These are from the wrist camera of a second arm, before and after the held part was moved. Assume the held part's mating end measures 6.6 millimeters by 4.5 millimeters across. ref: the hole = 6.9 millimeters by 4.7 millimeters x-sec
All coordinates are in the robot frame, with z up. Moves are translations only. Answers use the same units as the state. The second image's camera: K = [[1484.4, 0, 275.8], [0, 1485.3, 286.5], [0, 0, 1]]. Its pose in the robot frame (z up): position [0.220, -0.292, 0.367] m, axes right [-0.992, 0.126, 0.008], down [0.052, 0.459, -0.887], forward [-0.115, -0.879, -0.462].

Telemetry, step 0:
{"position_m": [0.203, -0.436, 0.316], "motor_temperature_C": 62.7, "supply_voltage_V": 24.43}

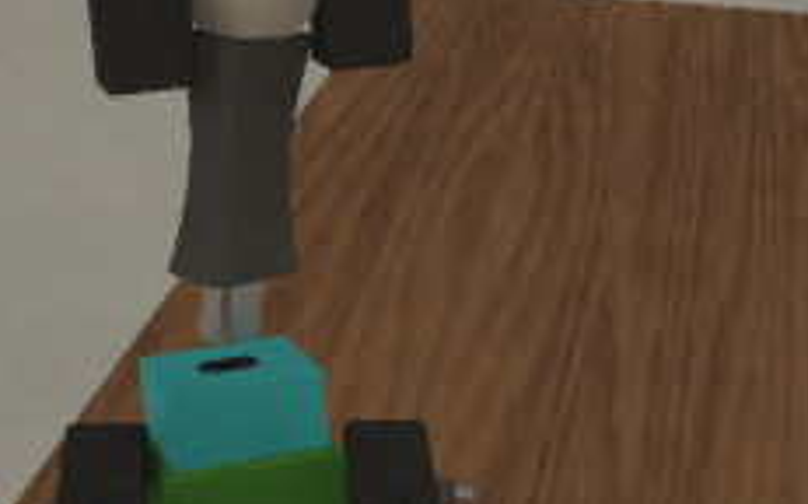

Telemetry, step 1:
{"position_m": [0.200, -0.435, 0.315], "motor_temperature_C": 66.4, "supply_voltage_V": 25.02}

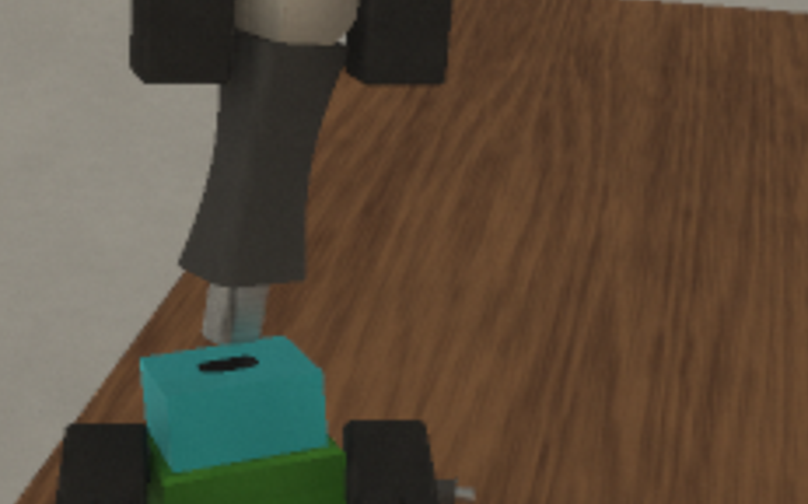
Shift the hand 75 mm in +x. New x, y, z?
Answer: [0.275, -0.435, 0.315]

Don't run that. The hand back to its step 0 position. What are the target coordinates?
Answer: [0.203, -0.436, 0.316]
